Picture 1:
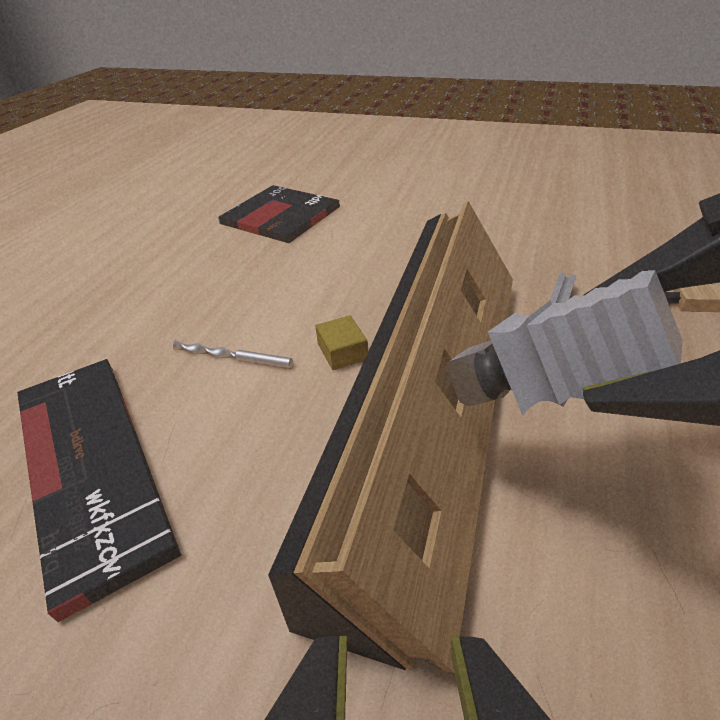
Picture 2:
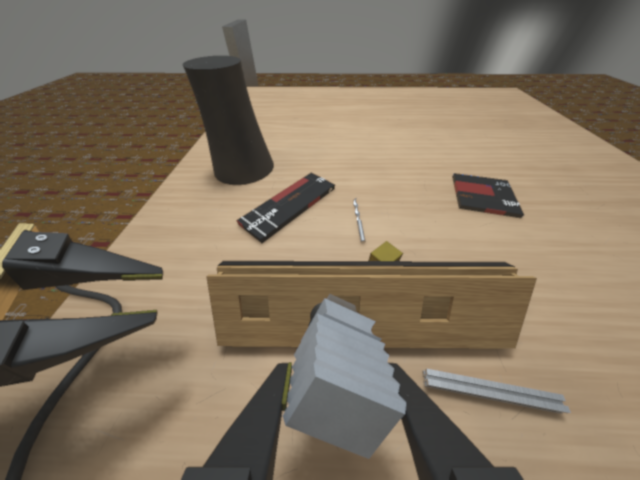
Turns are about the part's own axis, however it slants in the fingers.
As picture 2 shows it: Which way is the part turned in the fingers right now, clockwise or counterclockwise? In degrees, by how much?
26.2 degrees clockwise
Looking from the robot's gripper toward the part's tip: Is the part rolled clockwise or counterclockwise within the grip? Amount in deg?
26.2 degrees clockwise
